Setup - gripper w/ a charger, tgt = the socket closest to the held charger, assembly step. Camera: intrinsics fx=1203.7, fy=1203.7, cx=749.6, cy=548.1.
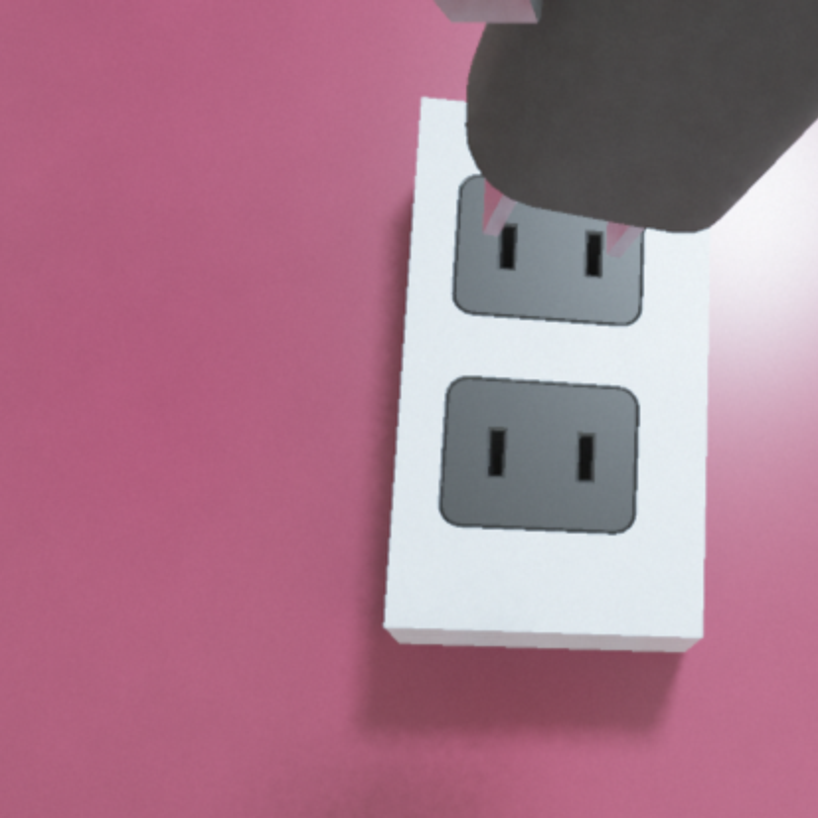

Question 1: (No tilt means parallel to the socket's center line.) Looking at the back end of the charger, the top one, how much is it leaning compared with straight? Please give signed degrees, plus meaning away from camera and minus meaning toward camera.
-1.5°
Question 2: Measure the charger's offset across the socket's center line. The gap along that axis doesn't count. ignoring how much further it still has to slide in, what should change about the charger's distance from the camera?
make it closer
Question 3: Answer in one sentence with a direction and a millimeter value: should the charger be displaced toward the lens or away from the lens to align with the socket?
It should be displaced 10.1 mm toward the lens.
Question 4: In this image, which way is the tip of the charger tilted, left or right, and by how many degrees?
Left, 13.5 degrees
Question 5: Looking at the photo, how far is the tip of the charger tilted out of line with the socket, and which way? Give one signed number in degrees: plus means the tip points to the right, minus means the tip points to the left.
-13.5°
